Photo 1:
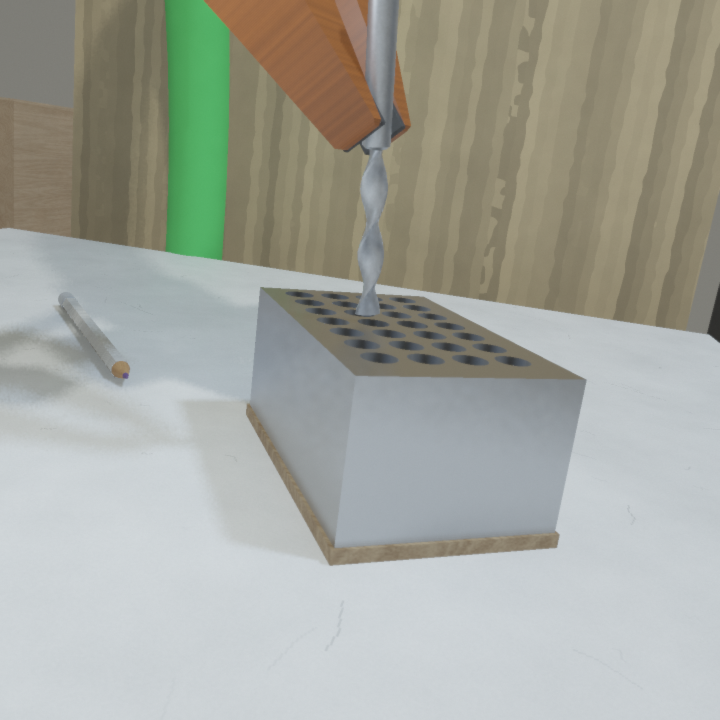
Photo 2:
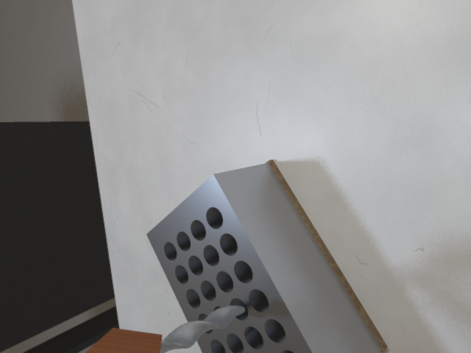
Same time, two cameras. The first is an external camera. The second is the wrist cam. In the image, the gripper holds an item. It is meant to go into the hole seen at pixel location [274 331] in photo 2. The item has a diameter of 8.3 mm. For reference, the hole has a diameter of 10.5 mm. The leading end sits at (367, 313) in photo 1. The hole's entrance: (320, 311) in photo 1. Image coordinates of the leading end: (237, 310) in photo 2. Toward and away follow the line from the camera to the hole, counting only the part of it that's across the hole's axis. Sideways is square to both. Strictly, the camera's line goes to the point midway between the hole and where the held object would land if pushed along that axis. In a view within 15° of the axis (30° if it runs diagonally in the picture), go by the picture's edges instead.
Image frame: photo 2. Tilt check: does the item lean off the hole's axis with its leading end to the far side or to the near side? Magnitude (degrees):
Far side, 9°
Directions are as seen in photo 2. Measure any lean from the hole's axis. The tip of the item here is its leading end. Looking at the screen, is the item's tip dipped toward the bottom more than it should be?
Yes
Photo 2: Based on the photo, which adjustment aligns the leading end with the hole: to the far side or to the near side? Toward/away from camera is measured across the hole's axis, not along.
Near side
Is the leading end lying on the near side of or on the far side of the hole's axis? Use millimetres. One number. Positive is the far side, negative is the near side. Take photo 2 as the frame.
7.7
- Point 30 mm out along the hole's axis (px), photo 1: (330, 220)
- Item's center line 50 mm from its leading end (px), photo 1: (375, 153)
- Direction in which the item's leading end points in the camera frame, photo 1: [-0.04, 0.90, 0.43]
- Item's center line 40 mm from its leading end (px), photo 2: (170, 343)
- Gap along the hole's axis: 3.1 mm
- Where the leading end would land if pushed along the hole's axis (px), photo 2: (242, 307)
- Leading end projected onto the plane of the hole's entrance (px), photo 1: (366, 322)
